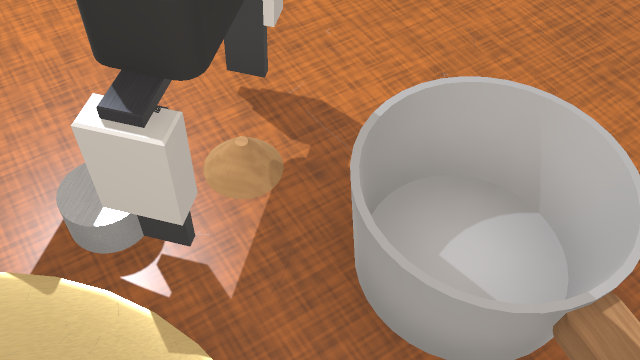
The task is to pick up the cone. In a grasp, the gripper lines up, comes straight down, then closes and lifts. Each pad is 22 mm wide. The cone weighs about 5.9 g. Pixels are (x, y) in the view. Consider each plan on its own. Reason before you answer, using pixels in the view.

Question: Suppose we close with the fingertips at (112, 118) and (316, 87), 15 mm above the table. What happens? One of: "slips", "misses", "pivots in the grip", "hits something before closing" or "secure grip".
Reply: Way in: clear.
Between the pads: nothing. They close 15 mm to the side of it.
Answer: misses

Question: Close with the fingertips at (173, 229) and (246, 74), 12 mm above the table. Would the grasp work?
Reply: Way in: clear.
The fingers overlap it by 7 mm from their tips.
They meet a corner or a slope.
That's too steep for friction to hold.
Answer: No.
